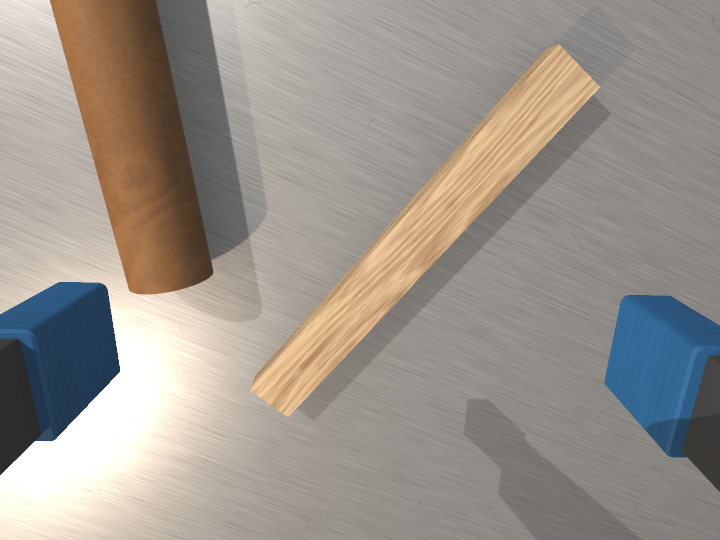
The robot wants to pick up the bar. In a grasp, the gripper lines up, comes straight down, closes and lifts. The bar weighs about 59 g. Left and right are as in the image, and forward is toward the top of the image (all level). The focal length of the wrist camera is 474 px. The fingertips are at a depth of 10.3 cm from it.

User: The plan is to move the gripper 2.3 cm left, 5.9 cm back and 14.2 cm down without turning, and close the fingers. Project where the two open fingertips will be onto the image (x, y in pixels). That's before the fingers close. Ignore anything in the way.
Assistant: (222, 315) and (421, 319)

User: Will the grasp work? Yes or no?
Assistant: Yes

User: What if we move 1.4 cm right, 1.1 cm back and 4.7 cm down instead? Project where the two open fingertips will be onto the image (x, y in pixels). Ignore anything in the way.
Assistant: (238, 298) and (577, 306)

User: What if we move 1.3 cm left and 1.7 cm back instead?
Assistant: (69, 397) and (539, 409)
